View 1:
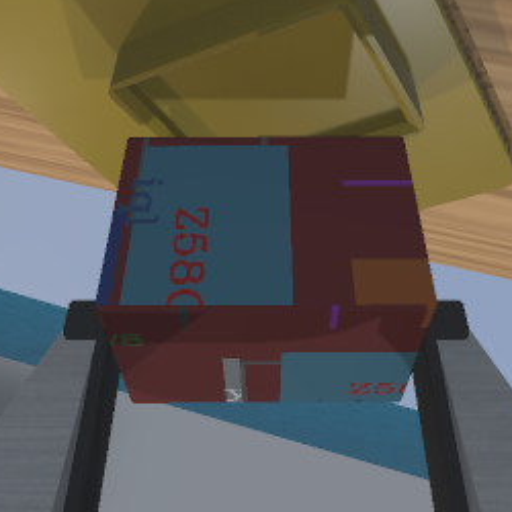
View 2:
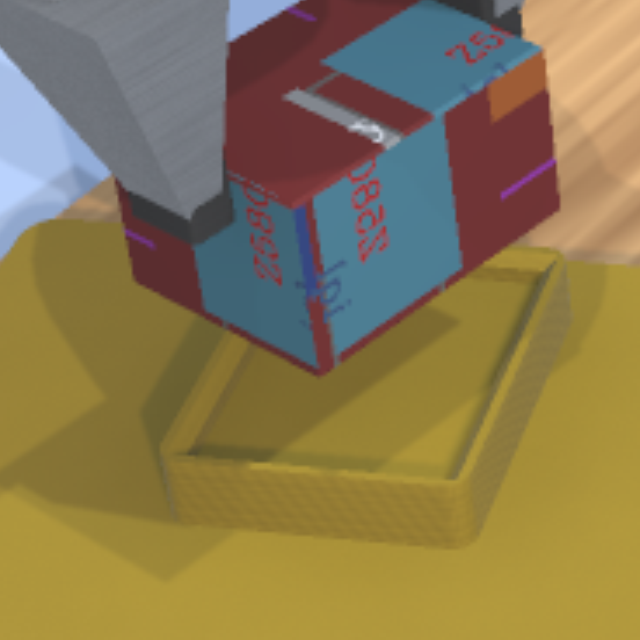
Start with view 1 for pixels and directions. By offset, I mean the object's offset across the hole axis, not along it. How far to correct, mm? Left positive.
-1 mm
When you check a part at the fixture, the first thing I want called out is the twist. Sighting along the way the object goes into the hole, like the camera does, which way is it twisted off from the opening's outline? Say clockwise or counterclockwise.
clockwise
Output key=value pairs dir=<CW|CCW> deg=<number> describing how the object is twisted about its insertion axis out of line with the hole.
dir=CW deg=27.4
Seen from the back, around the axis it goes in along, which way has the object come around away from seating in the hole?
Clockwise
